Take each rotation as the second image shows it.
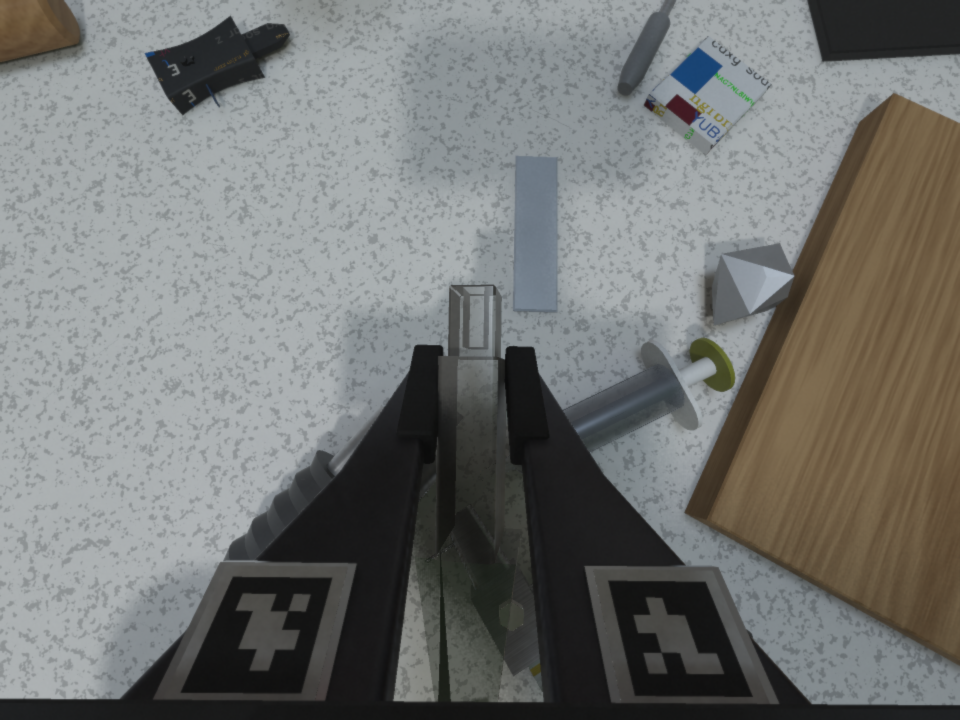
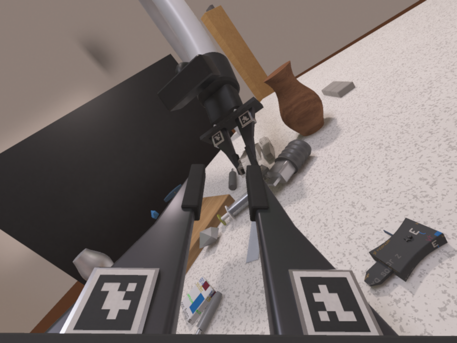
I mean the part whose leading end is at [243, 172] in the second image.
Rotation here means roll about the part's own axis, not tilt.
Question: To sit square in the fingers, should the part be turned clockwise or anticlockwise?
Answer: anticlockwise
